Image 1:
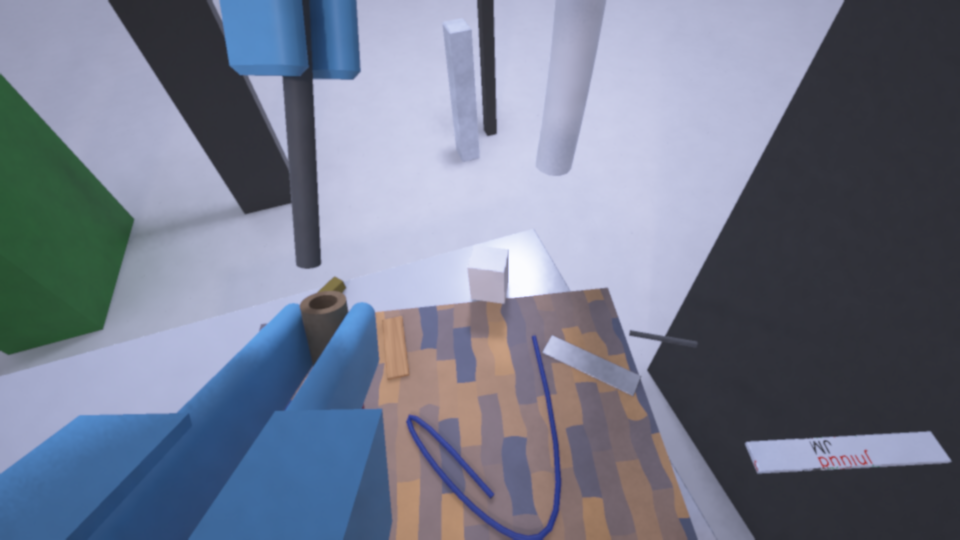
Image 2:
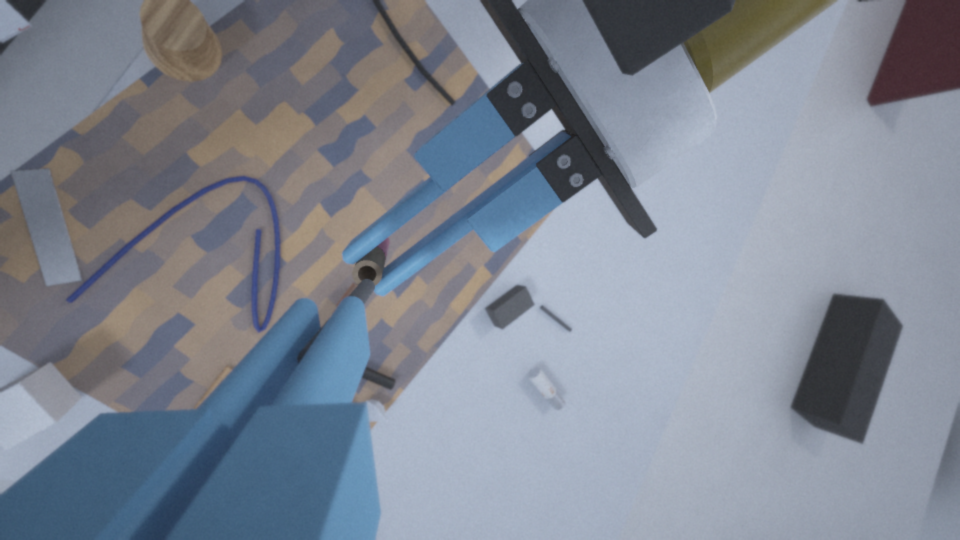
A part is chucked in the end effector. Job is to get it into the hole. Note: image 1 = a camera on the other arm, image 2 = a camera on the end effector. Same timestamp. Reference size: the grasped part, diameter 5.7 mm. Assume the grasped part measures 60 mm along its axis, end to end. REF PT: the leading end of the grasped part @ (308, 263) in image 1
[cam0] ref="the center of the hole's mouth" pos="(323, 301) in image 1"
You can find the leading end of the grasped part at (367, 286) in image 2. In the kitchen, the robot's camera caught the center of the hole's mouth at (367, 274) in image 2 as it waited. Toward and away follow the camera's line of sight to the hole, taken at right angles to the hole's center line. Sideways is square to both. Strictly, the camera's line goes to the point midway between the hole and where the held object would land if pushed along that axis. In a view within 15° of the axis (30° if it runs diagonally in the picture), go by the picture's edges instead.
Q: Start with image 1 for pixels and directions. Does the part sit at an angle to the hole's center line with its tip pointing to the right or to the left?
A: Left
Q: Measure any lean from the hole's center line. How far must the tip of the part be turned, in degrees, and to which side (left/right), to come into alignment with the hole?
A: 7 degrees, right
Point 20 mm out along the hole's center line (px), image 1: (308, 228)
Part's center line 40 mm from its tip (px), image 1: (298, 84)
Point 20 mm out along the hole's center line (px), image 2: (360, 292)
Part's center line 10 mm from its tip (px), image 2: (360, 294)
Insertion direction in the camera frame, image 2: [-0.14, -0.30, 0.94]
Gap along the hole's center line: 10.9 mm
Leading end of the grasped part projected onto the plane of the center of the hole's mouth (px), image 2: (370, 277)
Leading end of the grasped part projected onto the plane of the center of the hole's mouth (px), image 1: (316, 302)
